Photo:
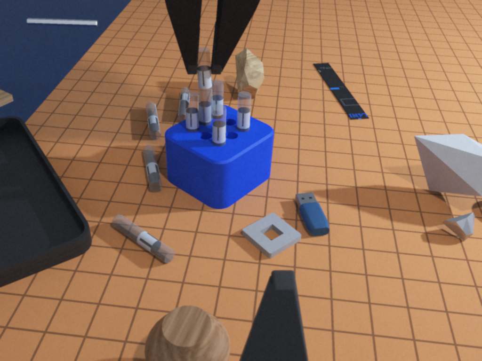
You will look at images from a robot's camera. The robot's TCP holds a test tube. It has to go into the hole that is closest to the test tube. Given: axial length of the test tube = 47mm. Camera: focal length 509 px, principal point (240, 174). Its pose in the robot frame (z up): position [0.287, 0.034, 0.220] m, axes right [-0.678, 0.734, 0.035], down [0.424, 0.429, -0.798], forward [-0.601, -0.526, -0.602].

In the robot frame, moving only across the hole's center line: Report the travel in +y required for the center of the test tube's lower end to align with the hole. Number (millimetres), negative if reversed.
1.0
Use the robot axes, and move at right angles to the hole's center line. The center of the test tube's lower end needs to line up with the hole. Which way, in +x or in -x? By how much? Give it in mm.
+x, 2.8 mm
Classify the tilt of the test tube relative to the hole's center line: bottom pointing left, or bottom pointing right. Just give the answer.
right
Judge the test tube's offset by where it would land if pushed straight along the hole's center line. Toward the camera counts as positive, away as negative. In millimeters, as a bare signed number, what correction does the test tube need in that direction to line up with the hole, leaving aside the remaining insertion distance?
2.7
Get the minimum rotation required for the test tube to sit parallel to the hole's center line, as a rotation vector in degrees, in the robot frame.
[-2, -2, 0]
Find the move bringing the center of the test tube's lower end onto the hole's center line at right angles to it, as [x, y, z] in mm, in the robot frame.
[2.8, 1.0, 0.0]
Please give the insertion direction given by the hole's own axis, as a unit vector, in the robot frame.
[0.00, 0.00, -1.00]
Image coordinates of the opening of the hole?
(205, 135)
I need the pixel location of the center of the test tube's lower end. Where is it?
(207, 118)
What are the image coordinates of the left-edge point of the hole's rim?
(198, 135)
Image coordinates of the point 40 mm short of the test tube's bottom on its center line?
(203, 60)
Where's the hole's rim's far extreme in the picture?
(205, 132)
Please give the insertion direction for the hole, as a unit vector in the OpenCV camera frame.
[-0.03, 0.80, 0.60]
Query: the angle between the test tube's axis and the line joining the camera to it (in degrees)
59 degrees
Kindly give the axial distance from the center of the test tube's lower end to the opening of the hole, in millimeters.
11.6 mm
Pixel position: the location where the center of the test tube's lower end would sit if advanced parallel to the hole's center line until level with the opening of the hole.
(207, 133)
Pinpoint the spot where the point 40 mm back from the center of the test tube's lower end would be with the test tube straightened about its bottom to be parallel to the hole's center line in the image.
(207, 60)
